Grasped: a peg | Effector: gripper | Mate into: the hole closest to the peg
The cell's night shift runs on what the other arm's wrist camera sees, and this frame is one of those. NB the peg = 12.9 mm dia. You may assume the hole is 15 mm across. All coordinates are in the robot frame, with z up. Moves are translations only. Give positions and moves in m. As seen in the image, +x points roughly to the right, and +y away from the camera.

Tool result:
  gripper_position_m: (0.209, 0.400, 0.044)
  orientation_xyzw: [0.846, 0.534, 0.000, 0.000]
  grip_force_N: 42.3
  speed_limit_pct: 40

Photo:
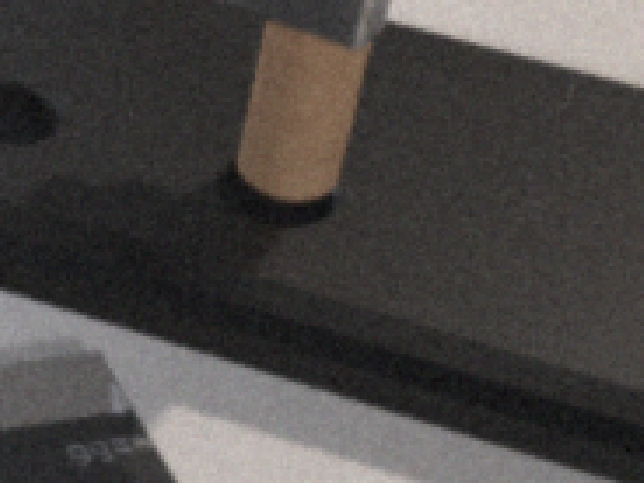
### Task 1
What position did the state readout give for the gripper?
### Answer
(0.209, 0.400, 0.044)
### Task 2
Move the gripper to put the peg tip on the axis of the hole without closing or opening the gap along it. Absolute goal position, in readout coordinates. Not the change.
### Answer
(0.208, 0.398, 0.044)
